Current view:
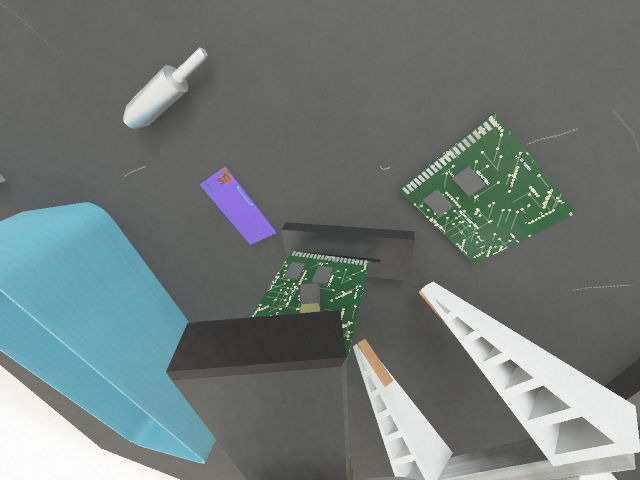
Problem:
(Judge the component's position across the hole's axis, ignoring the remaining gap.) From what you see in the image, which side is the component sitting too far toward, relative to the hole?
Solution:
The left
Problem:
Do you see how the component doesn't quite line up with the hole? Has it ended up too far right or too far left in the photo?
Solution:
It's ended up too far left.
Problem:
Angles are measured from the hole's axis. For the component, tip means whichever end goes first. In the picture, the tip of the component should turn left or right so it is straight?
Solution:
left
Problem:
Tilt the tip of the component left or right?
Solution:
Left
